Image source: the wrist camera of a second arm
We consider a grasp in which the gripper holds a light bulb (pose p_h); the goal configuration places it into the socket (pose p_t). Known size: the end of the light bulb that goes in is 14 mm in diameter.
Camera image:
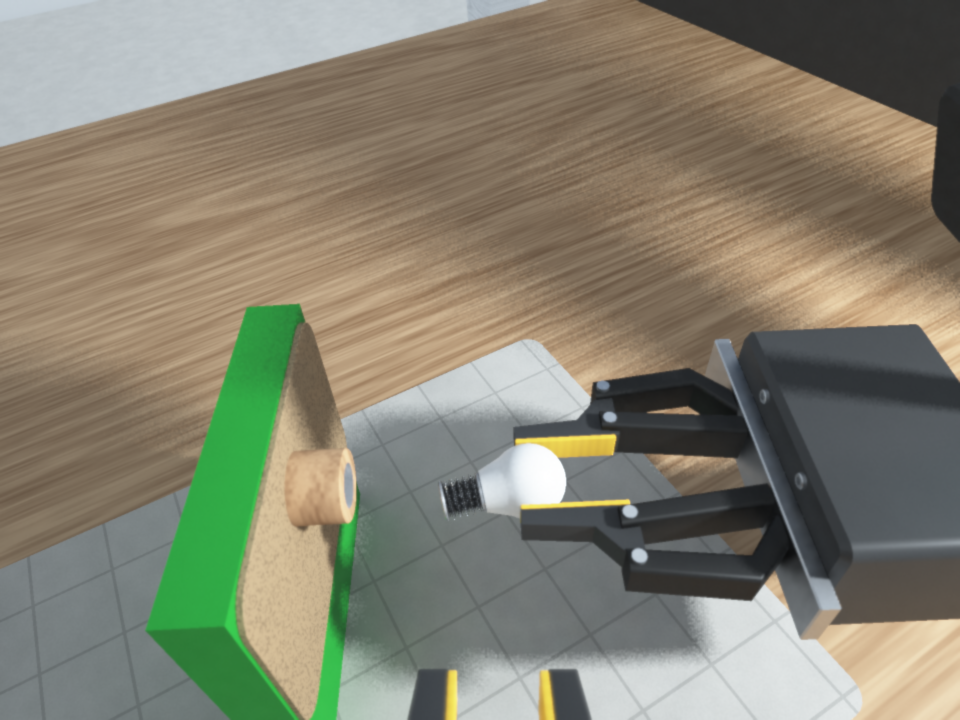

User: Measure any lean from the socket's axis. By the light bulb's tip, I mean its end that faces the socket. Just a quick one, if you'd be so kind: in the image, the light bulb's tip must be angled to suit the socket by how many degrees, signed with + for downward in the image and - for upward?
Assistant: -9°
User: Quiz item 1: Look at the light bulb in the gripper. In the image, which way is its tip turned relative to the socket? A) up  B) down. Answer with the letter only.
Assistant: B
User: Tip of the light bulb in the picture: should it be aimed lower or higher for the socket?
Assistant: higher
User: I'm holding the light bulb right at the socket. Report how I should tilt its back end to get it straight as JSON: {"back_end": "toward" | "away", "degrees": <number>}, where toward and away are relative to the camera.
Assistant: {"back_end": "toward", "degrees": 2}
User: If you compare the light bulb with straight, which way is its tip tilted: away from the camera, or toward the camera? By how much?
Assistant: Toward the camera, 2 degrees
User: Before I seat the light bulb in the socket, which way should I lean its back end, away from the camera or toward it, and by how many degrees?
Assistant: Toward the camera, by 2 degrees.
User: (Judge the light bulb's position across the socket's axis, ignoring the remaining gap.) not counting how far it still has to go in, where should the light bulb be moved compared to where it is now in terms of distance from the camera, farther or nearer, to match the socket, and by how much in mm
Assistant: nearer, 9.6 mm
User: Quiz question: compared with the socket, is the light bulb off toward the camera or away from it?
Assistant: Away from it
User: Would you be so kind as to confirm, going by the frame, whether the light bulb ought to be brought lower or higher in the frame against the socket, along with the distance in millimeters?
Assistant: Higher, 6.8 mm
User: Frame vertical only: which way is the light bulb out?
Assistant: Toward the bottom
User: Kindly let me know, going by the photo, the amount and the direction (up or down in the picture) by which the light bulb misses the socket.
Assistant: Down, 6.8 mm
